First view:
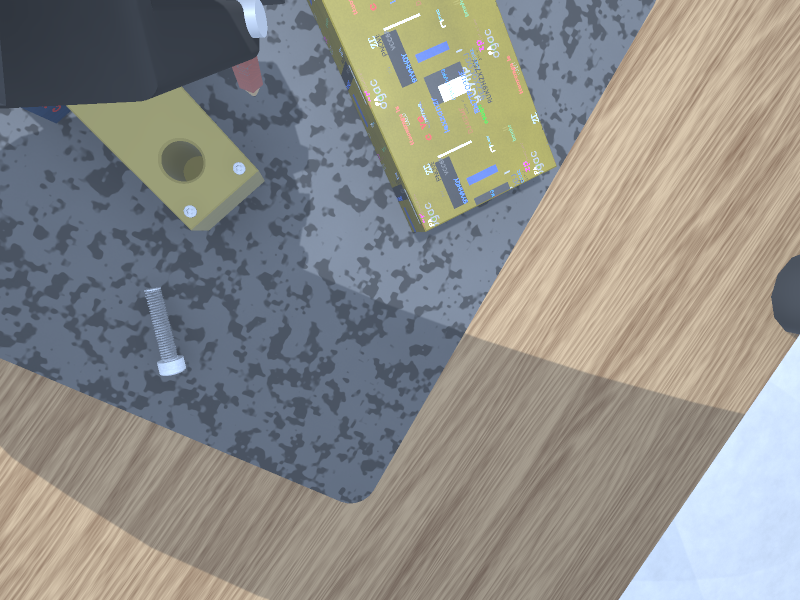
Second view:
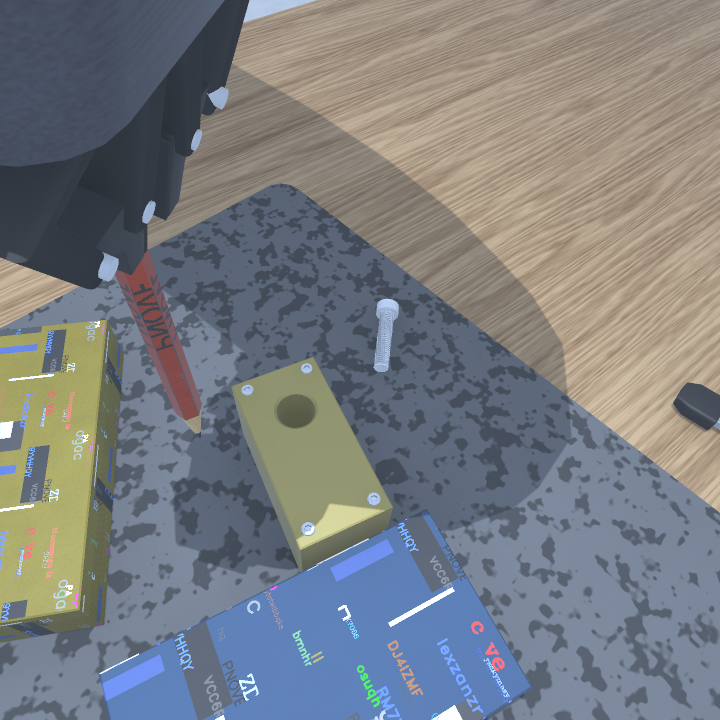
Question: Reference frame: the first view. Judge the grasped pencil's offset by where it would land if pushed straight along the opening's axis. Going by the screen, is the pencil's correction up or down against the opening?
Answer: The correction is down on the screen.

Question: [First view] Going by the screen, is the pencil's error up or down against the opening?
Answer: The error is up on the screen.

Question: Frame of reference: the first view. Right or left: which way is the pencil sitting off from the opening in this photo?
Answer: right
